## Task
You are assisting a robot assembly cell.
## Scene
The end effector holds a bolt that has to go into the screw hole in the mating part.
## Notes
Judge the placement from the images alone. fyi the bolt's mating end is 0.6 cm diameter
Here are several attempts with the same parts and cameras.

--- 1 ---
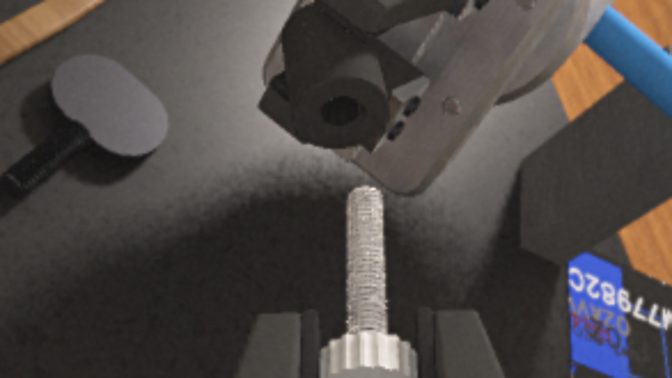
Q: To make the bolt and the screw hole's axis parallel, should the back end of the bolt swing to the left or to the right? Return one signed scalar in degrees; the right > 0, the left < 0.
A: 8
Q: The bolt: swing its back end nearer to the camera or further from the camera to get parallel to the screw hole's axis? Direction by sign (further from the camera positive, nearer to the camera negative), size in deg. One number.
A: 1
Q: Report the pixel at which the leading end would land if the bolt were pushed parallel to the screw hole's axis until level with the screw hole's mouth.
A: (349, 119)
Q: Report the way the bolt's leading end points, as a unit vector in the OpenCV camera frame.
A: [-0.01, -0.65, 0.76]

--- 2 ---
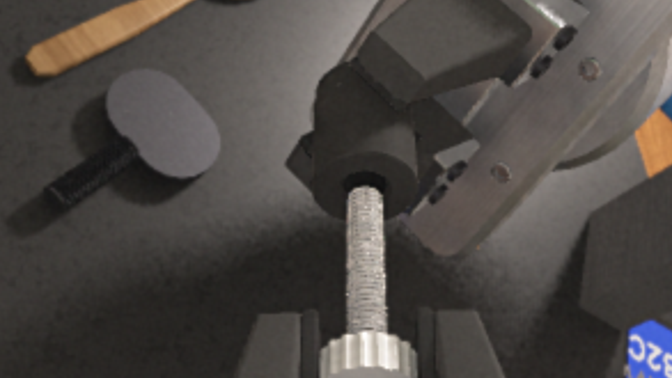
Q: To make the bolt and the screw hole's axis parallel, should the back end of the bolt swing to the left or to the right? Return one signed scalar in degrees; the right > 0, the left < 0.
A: 0
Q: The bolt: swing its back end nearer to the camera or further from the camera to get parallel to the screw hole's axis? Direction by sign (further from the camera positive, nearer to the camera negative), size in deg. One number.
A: 0
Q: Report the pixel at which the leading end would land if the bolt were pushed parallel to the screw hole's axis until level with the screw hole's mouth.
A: (364, 190)
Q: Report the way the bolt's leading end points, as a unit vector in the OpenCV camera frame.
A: [-0.01, -0.65, 0.76]

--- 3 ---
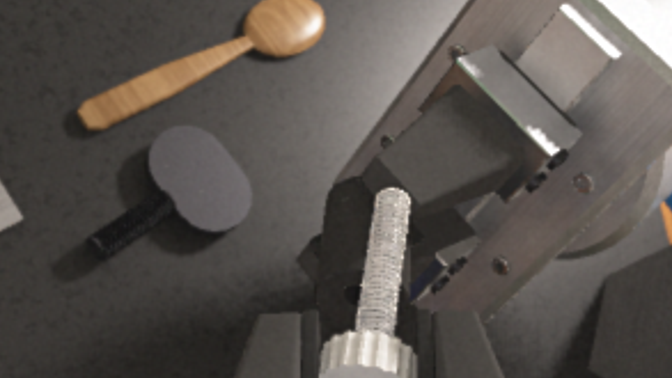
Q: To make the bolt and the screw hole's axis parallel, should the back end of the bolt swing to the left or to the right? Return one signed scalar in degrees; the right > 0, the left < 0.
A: 4
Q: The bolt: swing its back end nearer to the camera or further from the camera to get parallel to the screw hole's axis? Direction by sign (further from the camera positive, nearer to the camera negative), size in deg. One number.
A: 0
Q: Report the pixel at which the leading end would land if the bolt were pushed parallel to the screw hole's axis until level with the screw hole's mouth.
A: (393, 197)
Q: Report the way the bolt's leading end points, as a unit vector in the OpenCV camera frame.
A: [0.13, -0.64, 0.76]

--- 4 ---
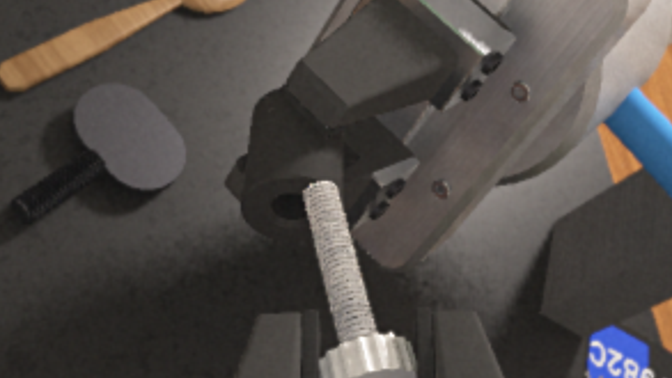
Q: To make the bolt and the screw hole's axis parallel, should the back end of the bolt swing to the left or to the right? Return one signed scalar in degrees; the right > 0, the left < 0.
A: -13
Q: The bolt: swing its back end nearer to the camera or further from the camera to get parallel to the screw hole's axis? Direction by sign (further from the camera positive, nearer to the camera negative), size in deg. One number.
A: -4
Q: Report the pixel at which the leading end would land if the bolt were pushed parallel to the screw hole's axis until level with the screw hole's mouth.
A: (321, 166)
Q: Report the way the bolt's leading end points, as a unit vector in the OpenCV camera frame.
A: [-0.23, -0.70, 0.68]

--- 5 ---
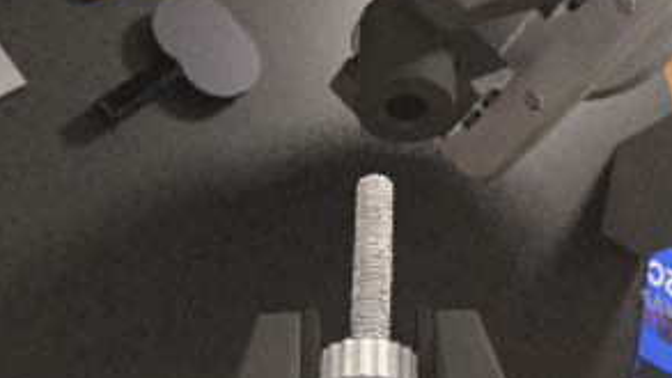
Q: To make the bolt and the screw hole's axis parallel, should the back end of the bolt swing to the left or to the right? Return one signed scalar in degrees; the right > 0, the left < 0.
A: 0
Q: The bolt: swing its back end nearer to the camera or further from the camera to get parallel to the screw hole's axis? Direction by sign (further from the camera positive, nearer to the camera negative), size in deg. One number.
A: -2
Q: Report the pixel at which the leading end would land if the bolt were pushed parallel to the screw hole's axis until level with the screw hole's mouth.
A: (377, 107)
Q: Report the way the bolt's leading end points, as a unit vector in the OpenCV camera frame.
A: [0.04, -0.73, 0.68]
